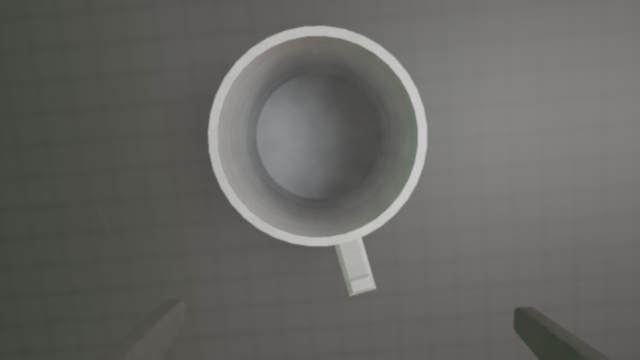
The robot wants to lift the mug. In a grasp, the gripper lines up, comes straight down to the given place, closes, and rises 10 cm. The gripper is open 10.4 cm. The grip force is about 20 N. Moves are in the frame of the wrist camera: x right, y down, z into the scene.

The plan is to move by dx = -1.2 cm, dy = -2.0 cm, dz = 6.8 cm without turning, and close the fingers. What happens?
It's held firmly, and lifts cleanly.

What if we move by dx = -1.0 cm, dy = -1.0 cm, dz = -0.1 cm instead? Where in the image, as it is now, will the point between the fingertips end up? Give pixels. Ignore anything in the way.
[318, 282]

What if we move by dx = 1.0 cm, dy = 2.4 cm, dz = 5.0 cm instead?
[363, 332]

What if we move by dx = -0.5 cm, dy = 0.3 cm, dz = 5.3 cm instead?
[328, 281]

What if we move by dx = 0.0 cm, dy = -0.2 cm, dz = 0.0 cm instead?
[349, 306]

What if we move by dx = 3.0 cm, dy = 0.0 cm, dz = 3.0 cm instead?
[419, 289]

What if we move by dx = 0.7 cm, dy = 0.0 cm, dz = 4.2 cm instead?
[358, 281]
